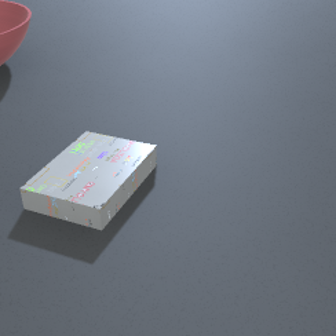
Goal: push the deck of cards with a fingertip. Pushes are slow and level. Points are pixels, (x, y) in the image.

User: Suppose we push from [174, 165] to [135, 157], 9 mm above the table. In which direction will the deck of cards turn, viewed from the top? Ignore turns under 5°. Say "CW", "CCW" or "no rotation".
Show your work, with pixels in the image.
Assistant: In the image, it goes mostly left.
The center of mass is at [93, 175].
The push's line passes above the center of mass.
Pushing left, above the center of mass, turns it counterclockwise.
Answer: CCW
